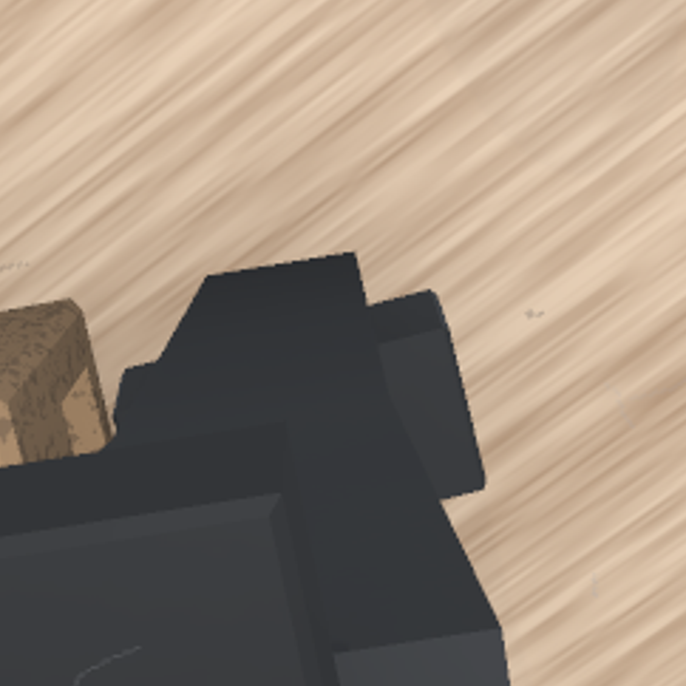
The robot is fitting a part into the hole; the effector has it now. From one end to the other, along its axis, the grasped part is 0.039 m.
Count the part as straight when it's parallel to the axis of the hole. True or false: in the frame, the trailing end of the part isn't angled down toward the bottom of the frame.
True
